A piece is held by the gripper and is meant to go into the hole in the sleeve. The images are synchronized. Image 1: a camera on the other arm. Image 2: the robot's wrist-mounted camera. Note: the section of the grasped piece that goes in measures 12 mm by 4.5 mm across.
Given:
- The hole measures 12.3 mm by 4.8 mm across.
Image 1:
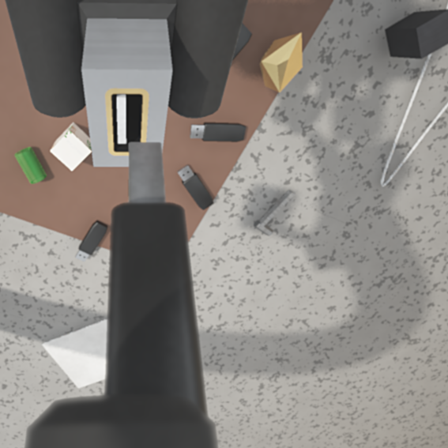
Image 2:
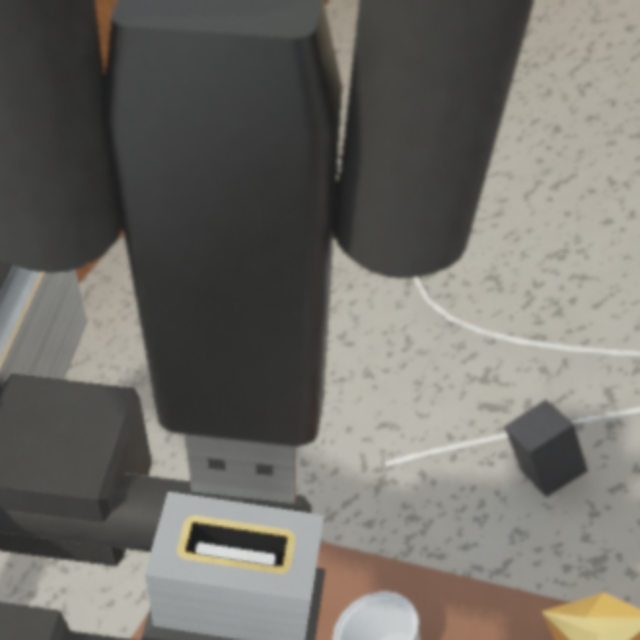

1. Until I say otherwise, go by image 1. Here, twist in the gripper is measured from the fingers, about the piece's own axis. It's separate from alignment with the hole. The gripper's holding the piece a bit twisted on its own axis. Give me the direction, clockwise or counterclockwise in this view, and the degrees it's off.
Clockwise, 10°
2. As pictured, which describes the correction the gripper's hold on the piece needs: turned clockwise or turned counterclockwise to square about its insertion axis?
It needs to be turned counterclockwise.
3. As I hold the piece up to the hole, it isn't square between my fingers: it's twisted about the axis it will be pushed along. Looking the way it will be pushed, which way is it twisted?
Clockwise
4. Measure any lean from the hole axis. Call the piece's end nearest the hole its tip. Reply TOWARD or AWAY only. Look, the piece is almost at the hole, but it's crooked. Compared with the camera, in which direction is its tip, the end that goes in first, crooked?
AWAY
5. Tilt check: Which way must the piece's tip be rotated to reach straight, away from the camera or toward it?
The tip must be rotated 3° toward the camera.
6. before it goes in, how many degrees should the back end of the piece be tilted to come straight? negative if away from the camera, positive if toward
-3°
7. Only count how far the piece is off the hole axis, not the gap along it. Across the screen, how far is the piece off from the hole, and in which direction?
2 mm to the right
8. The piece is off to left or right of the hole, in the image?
Right
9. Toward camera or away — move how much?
1 mm toward the camera.
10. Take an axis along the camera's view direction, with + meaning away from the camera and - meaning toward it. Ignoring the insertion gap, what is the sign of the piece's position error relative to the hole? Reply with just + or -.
+
